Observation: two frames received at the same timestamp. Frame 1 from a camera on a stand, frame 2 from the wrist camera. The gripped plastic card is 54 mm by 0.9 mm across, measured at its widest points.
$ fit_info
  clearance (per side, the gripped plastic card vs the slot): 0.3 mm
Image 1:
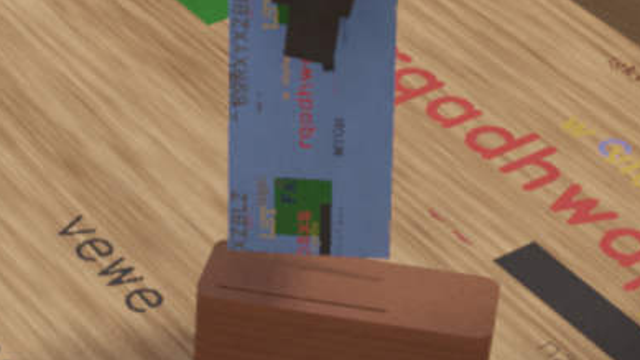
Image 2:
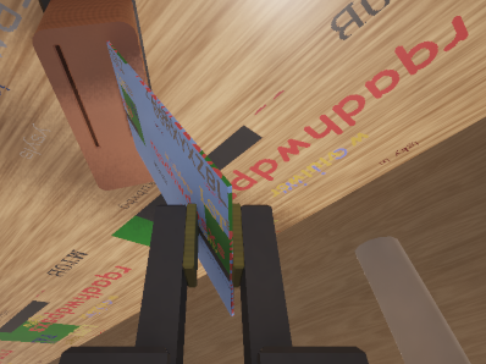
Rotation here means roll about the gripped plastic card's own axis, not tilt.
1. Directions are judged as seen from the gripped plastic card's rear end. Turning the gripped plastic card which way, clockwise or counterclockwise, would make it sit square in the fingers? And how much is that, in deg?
Clockwise, 3 deg
